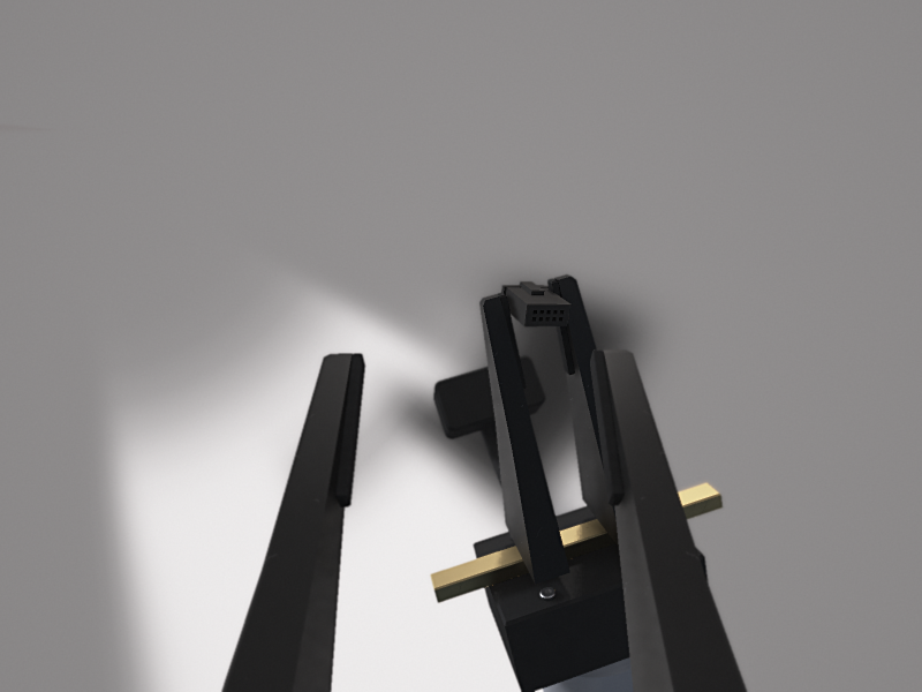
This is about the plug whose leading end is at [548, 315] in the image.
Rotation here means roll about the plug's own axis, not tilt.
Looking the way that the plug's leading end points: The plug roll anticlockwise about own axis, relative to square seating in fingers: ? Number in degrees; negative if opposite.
+17.4
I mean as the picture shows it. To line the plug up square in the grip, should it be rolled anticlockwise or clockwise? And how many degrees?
anticlockwise, 17.4°
